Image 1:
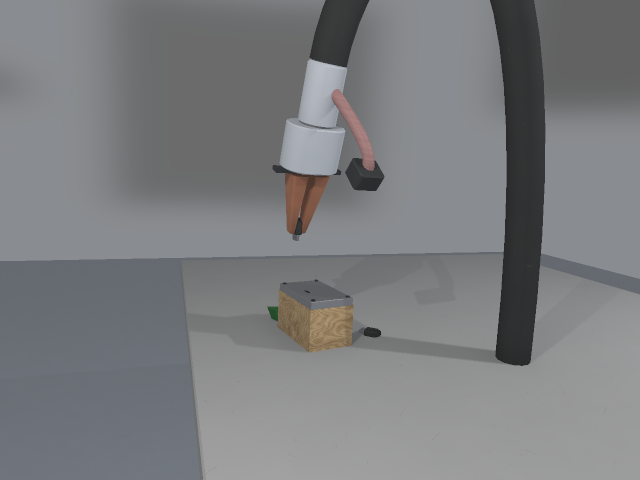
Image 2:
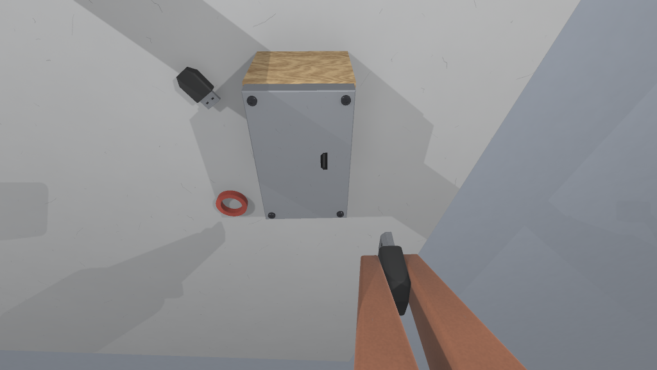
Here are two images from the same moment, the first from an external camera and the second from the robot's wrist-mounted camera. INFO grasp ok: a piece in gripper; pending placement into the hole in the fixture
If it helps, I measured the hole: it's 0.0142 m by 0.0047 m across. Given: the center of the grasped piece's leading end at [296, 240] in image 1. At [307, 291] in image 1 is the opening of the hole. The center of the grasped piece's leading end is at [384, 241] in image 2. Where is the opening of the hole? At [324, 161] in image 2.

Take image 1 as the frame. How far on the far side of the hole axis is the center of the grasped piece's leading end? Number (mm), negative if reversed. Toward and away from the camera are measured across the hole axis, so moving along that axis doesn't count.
-21.3
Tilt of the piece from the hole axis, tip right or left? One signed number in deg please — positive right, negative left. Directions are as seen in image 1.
0
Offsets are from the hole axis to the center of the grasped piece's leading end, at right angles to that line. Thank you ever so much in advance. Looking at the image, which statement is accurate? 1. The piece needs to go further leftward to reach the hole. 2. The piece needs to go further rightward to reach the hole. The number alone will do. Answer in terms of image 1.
2
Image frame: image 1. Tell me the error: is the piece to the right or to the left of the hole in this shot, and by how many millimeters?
To the left, 18.2 millimeters
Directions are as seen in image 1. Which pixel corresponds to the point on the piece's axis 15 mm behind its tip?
[296, 229]
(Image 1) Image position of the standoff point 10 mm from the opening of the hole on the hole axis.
[307, 284]
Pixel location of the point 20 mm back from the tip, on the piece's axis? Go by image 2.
[392, 280]
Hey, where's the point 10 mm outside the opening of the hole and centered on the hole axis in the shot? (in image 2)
[324, 170]
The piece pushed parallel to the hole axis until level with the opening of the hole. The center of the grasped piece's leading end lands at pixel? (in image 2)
[363, 147]
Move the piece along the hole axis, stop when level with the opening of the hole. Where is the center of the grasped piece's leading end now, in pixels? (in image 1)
[294, 295]
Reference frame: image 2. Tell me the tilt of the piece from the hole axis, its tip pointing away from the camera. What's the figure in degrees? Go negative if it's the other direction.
0
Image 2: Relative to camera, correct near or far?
Far
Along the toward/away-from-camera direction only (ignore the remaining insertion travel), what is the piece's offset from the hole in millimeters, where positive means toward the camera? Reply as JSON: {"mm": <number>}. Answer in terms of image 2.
{"mm": 7.2}
